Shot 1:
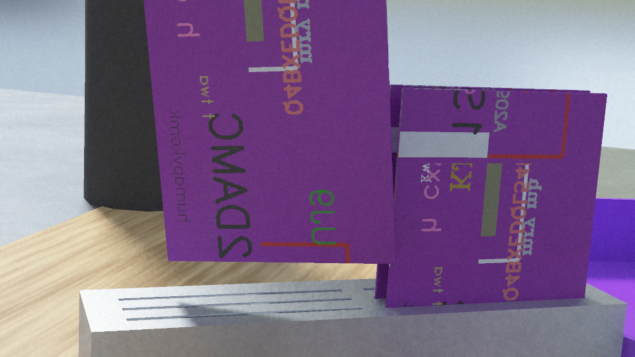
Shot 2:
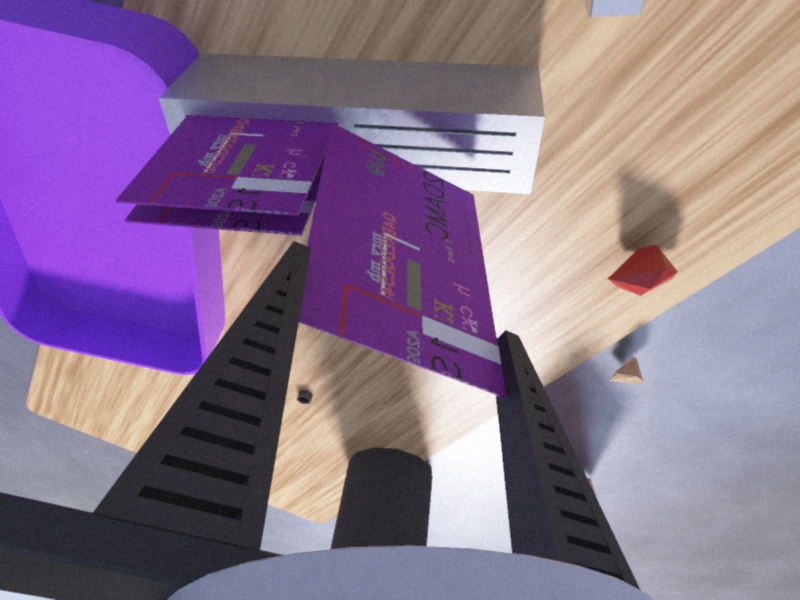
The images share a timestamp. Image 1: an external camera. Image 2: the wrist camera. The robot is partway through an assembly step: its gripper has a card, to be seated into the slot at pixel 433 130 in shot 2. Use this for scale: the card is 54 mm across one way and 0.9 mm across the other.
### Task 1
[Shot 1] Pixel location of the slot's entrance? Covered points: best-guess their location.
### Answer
(249, 313)
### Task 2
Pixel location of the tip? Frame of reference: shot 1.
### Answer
(279, 262)
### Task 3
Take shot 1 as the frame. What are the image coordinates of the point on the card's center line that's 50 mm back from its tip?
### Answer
(265, 45)
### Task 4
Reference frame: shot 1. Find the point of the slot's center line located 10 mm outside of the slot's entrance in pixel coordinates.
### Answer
(251, 270)
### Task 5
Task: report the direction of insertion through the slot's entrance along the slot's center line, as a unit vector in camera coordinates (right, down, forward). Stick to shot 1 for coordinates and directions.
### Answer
[-0.06, 0.98, 0.18]
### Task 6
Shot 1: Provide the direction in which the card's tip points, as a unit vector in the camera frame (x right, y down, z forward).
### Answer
[0.05, 0.97, 0.23]
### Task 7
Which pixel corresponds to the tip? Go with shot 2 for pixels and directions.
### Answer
(405, 160)
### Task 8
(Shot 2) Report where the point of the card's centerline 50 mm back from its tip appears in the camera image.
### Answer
(406, 257)
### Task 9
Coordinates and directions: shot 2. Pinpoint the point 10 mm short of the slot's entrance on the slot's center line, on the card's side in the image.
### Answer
(430, 145)
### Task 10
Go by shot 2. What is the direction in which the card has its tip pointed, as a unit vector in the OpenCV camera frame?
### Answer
[0.02, -0.69, 0.72]
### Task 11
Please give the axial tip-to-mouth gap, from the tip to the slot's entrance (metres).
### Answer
0.010 m
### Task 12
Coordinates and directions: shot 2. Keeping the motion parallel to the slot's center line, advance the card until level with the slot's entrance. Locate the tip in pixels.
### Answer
(409, 145)
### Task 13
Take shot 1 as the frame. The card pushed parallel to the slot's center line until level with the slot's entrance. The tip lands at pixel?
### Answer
(277, 303)
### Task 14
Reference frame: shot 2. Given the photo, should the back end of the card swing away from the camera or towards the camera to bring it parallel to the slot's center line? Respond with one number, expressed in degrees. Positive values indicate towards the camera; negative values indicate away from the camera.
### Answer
-2
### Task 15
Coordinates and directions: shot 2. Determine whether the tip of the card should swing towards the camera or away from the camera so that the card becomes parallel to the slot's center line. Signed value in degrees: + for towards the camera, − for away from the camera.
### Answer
2
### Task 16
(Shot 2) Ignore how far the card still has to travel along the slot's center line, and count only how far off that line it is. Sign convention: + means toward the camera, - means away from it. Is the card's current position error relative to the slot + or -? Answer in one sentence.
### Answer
The error is -.
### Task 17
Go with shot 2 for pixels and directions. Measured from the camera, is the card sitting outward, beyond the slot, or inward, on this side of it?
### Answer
Outward
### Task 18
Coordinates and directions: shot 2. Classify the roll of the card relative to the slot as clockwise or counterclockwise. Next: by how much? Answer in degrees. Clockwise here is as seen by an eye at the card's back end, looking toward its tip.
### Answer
Clockwise, 30 degrees
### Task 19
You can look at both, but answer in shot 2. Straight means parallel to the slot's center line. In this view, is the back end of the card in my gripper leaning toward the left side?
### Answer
No
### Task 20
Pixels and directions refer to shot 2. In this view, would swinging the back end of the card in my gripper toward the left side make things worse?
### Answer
No
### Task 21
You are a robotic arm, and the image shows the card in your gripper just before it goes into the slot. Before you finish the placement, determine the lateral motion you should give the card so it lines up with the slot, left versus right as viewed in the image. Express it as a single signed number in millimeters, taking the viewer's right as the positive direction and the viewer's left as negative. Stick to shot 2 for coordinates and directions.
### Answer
+7 mm
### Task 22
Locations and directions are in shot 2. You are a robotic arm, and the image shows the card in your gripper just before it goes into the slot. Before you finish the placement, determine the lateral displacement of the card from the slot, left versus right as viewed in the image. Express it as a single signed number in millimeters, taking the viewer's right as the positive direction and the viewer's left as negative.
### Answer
-7 mm
